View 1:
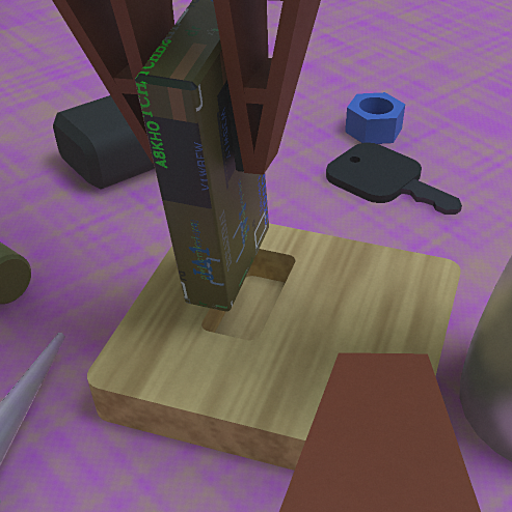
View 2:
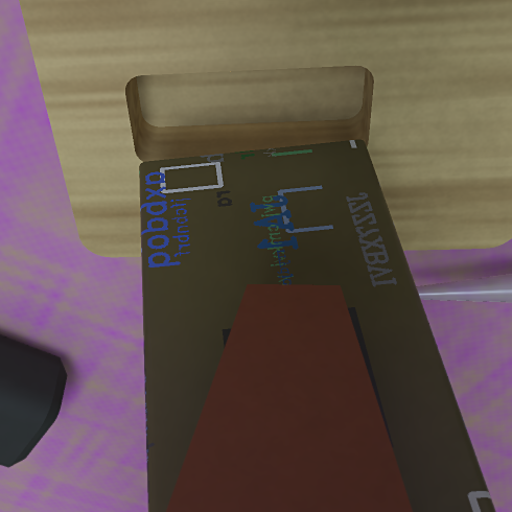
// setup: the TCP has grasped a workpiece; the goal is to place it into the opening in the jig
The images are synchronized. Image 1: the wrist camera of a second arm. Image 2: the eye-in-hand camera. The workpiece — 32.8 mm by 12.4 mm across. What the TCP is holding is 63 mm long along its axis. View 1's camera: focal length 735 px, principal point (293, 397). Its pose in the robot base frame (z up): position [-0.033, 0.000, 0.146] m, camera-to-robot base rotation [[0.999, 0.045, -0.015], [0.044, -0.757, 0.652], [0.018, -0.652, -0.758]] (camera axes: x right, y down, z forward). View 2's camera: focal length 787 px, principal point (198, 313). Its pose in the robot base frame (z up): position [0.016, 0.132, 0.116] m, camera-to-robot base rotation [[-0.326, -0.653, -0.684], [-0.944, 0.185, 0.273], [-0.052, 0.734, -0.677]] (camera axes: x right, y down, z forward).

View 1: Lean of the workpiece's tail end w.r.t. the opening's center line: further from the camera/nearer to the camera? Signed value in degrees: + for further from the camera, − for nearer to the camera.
-6

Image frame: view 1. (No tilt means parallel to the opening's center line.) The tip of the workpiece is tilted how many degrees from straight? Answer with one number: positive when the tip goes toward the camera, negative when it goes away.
-6°

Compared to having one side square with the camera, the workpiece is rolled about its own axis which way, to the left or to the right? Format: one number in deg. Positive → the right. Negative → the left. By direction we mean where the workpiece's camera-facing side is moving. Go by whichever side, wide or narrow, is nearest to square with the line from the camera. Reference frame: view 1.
-26

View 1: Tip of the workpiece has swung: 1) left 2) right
2

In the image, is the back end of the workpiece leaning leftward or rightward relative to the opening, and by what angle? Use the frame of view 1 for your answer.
Leftward, 3°

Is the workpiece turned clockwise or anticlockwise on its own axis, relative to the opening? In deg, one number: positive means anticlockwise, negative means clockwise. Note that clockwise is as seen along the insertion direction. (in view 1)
0

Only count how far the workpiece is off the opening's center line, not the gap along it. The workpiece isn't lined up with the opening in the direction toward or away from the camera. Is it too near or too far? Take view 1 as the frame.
Too far

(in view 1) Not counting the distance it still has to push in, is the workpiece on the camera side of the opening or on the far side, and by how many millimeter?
On the far side, 1.7 mm.

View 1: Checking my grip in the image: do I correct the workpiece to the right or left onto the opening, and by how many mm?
Right, 5.4 mm

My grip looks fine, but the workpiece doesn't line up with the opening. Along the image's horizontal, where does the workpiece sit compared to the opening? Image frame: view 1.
To the left of it.
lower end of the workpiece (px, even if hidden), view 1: (228, 264)
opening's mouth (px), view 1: (250, 290)
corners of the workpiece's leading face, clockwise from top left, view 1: (230, 222), (266, 229), (227, 311), (188, 302)
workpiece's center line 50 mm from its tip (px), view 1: (204, 94)
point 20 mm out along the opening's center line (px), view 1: (248, 230)
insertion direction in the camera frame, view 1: [-0.02, 0.65, 0.76]
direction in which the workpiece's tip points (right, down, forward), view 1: [0.03, 0.56, 0.82]
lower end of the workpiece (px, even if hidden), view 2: (252, 180)
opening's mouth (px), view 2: (248, 118)
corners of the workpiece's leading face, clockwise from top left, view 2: (145, 162), (357, 140), (352, 197), (153, 217)
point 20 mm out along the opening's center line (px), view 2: (247, 202)
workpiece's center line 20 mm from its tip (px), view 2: (269, 274)
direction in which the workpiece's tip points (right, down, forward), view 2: [-0.07, -0.74, 0.67]
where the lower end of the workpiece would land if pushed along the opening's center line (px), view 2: (252, 149)
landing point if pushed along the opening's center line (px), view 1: (230, 287)

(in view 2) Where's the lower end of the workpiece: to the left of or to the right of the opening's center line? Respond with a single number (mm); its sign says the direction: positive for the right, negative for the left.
0.6

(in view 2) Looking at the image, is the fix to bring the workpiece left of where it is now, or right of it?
The fix is to bring it left.
